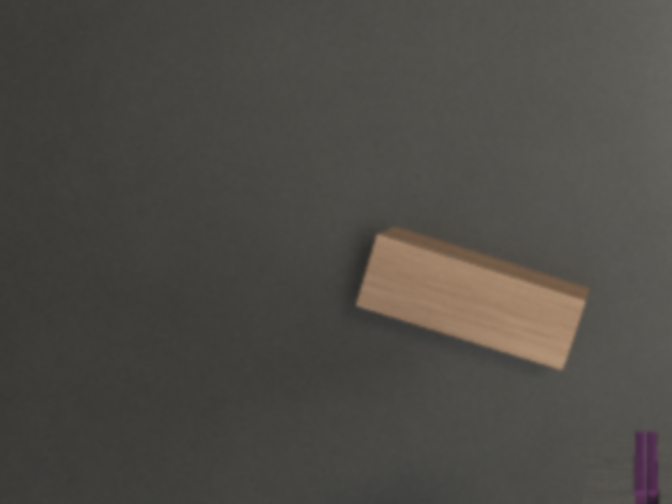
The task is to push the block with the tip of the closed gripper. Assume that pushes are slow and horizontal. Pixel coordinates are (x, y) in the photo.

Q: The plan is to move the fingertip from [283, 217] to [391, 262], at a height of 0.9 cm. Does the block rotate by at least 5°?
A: No.
